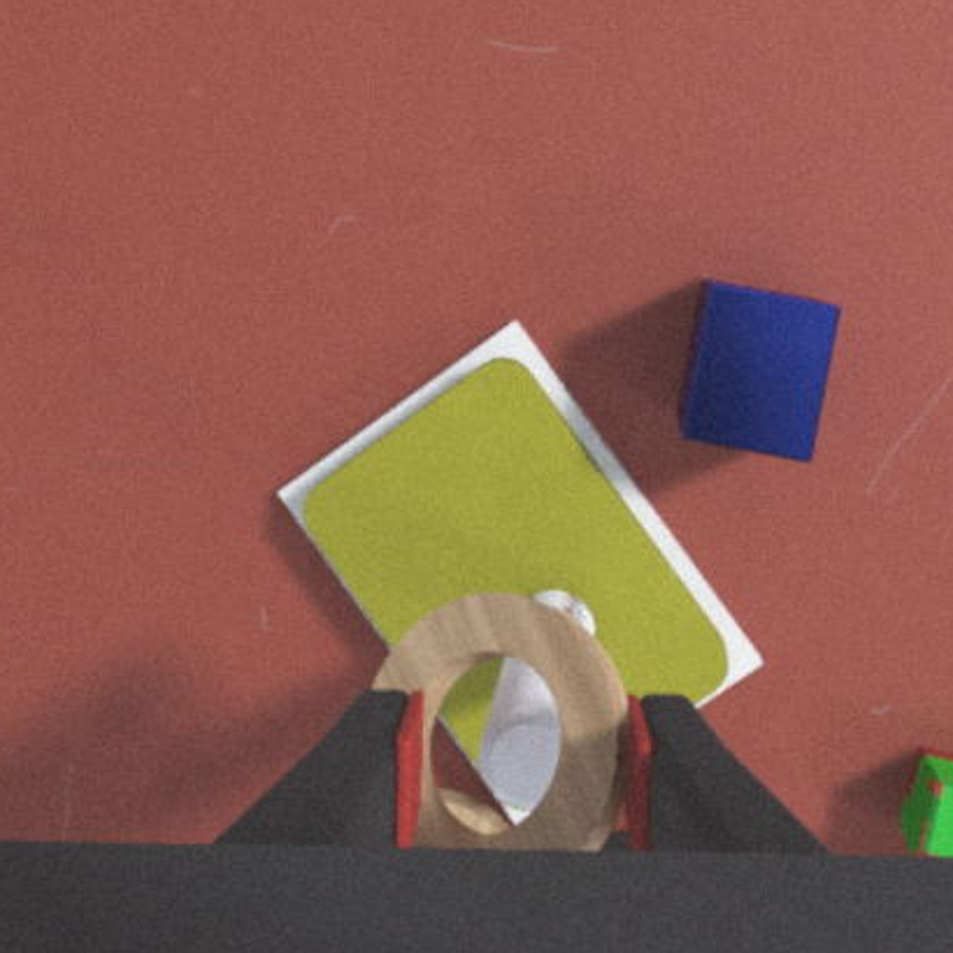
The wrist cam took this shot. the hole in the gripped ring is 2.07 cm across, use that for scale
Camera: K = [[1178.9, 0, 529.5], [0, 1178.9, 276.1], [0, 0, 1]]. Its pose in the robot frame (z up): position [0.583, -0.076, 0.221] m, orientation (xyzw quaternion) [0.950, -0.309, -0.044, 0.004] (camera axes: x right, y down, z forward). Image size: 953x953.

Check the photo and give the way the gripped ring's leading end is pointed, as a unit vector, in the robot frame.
[0.04, -0.56, -0.82]

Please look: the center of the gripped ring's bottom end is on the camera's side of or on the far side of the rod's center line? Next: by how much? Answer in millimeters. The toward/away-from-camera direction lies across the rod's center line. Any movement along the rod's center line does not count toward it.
7.1 mm to the camera's side

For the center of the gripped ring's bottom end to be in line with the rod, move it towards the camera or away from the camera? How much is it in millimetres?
7.1 mm away

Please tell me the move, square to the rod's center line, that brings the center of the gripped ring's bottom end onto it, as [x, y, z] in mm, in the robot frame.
[-2.5, -7.8, 0.0]

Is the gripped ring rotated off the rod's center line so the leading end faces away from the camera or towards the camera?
Away

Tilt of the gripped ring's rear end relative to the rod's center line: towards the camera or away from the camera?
Towards

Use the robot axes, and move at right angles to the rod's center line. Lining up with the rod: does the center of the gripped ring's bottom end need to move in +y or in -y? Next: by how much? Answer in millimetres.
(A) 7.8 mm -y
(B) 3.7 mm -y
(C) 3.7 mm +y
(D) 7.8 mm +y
A

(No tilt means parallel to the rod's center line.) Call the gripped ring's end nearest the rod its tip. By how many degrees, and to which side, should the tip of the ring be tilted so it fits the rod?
26° to the left

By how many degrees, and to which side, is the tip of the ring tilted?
26° to the right

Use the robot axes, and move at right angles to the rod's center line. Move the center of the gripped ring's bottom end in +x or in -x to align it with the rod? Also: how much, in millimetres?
2.5 mm -x

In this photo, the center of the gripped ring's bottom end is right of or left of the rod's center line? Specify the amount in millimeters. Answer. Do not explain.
4.0 mm left

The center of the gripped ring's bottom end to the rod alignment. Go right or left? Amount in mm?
4.0 mm right

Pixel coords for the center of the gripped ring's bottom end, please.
(502, 743)

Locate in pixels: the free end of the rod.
(529, 763)

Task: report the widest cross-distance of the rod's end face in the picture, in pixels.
80

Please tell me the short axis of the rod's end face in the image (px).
77

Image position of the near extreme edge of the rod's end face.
(538, 725)

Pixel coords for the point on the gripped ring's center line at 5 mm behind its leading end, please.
(483, 740)

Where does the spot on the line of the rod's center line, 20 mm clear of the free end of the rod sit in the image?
(515, 840)

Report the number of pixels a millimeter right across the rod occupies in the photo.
7.5

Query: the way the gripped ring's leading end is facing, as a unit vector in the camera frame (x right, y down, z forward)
[0.43, 0.40, 0.81]

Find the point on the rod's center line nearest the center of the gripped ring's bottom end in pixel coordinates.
(522, 806)
